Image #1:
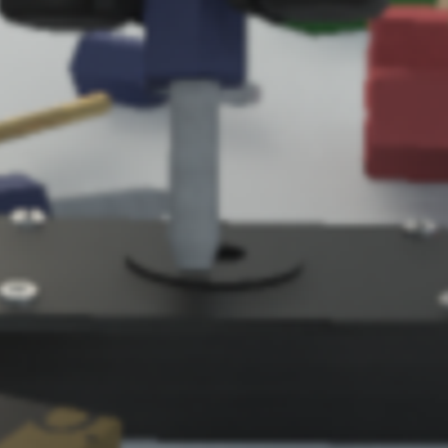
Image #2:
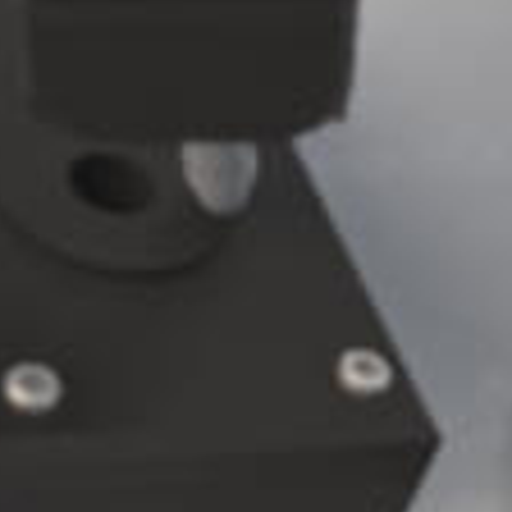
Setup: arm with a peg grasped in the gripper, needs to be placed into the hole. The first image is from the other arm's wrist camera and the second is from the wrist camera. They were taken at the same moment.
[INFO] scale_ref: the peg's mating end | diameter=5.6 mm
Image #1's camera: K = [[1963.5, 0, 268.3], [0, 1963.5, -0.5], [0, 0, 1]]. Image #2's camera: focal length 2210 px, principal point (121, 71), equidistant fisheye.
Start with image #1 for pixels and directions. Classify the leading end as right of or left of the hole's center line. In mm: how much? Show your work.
Leading end at (193, 269), hole at (214, 252)
Gap along the axis ≈ 0.8 mm
Pushed straight in, it lands at (193, 276)
Its miss has a component of 19.6 px left
Scale that way ≈ 8.94 px/mm
Offset = 19.6 / 8.94 = 2.2 mm
Final answer: left, 2.2 mm
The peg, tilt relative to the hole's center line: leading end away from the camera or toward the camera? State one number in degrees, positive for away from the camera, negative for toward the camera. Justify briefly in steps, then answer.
If it were straight, the peg would be seen about 72° from end-on
It's seen about 94° from end-on
Its rear end leans 94 - 72 = 22° away from the camera, so its leading end points toward the camera
Final answer: -22
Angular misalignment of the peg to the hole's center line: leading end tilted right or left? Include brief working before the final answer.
Leading end at (193, 269)
20 mm back along its center line: (194, 89)
If it were straight, that would be at (201, 92)
The difference has a component of 7.5 px left
At about 9.12 px/mm, that's 7.5 / 9.12 = 0.8 mm
Its rear end leans asin(0.8 / 20) = 2° that way, so its leading end points right
Final answer: right
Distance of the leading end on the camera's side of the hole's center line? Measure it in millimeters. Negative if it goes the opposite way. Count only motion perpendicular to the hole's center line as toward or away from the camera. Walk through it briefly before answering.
Image #1: leading end at (193, 269), hole at (214, 252)
Image #2: leading end at (224, 197), hole at (112, 183)
Let g be the gap along the axis, d the offset away from image #1's camera, and s the offset to the right in image #1
s ≈ -2.2 mm
In image #1 it looks -1.9 mm out along the axis: 0.95 g + 0.3 d = -1.9
In image #2 it looks 9.0 mm across the axis (right is positive): -0.91 d - 0.4 s = 9.0
Solving: g = 0.8 mm, d = -8.9 mm
Final answer: 8.9
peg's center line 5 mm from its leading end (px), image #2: (219, 155)
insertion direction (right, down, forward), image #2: [-0.24, 0.77, 0.59]
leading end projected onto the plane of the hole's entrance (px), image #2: (221, 204)
